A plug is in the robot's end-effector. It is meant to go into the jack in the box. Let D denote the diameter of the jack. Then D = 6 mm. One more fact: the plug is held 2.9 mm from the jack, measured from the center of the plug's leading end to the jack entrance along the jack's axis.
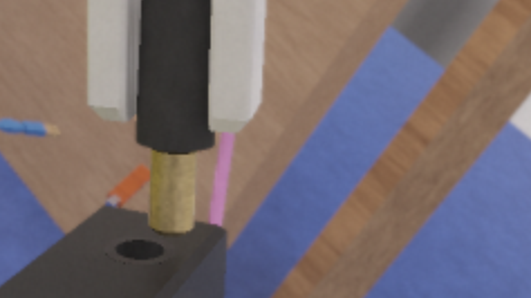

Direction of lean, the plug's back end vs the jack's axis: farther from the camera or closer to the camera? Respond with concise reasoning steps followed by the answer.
If it were straight, the plug would be seen about 68° from end-on
It's seen about 71° from end-on
Its back end leans 71 - 68 = 3° farther from the camera, so its tip points closer to the camera
Final answer: farther
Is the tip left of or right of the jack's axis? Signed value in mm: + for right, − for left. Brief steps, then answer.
Tip at (170, 231), jack at (139, 249)
Gap along the axis ≈ 2.9 mm
Pushed straight in, it lands at (169, 253)
Its miss has a component of 29.8 px right
Scale that way ≈ 8.25 px/mm
Offset = 29.8 / 8.25 = 3.6 mm
Final answer: 3.6
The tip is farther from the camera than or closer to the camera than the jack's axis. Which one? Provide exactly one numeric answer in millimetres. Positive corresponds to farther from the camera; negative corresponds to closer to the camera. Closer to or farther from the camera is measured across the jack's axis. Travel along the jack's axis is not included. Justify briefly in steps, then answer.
Tip at (170, 231), jack at (139, 249)
Gap along the axis ≈ 2.9 mm
Pushed straight in, it lands at (169, 253)
Its miss has a component of 2.6 px closer to the camera
Scale that way ≈ 3.3 px/mm
Offset = 2.6 / 3.3 = 0.8 mm
Final answer: -0.8
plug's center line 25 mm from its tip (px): (180, 24)
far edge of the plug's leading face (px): (170, 226)
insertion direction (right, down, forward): [-0.02, 0.98, 0.21]
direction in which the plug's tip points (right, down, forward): [-0.04, 0.99, 0.15]
